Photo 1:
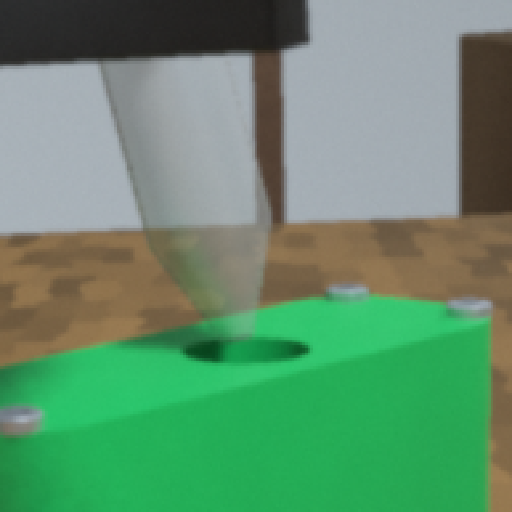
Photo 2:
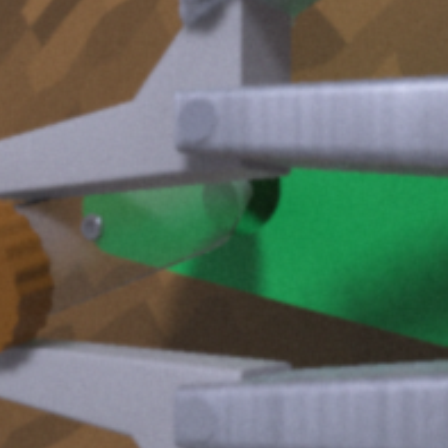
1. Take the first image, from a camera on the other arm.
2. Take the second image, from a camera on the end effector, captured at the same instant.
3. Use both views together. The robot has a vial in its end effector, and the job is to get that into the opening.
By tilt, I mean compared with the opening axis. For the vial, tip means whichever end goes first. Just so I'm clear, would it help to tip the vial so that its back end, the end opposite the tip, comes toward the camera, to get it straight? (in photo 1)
Yes
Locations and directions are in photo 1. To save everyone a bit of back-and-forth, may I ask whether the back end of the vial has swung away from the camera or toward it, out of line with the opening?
Away
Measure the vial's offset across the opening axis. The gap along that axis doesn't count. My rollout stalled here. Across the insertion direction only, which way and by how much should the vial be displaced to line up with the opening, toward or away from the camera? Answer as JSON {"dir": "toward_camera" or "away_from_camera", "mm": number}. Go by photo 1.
{"dir": "away_from_camera", "mm": 1.6}
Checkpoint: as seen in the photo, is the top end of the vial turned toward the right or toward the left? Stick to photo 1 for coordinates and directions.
left
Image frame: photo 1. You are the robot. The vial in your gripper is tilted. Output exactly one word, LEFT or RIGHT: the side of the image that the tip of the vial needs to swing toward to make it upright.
LEFT
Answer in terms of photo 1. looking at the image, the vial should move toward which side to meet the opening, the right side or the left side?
the right side
